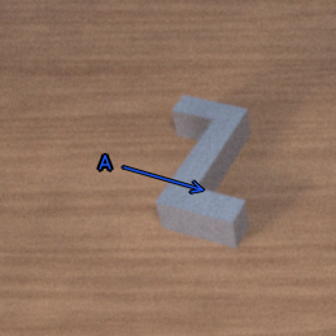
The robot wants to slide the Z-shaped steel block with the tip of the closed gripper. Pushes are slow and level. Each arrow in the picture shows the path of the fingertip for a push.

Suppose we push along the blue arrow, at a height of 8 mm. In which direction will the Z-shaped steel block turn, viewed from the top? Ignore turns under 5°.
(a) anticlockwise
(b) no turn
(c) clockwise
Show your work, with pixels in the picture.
The push goes from [123, 167] to [202, 189].
In the picture, it goes mostly right.
The center of mass is at [207, 164].
The push's line passes below the center of mass.
Pushing right, below the center of mass, turns it counterclockwise.
Answer: a
